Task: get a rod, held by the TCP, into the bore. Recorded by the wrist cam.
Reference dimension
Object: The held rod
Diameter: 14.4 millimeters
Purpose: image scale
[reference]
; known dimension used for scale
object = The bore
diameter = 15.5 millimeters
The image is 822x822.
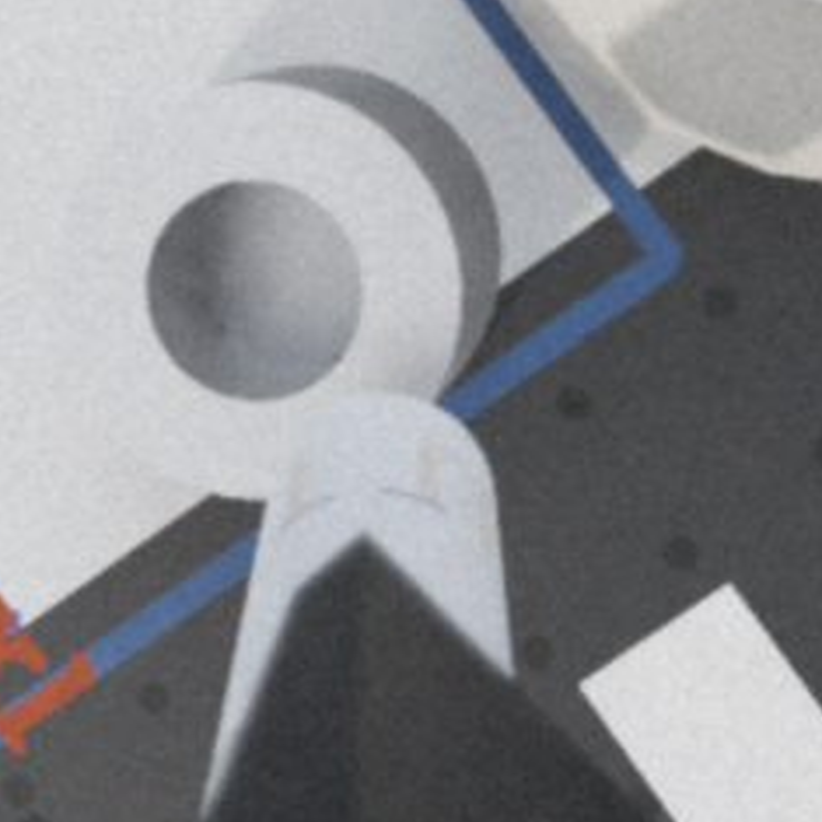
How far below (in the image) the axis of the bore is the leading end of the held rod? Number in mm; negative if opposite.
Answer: 12

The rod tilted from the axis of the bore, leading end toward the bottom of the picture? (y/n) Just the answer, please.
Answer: No

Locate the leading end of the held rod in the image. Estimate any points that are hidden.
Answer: (382, 498)

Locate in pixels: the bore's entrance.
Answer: (253, 290)

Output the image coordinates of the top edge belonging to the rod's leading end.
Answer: (382, 406)

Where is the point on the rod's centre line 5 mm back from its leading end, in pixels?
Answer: (381, 519)

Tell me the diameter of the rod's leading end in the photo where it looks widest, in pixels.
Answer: 187 px

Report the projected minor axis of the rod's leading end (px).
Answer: 182 px

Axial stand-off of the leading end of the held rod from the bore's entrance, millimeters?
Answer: Hard to tell from nearly end-on: about 7 to 27 mm. A side view would settle it.

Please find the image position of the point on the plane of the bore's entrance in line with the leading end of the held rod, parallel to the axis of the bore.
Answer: (410, 462)

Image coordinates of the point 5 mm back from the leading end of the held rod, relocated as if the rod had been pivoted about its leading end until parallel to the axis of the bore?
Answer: (369, 515)

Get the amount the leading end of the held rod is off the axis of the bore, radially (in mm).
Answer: 16 mm
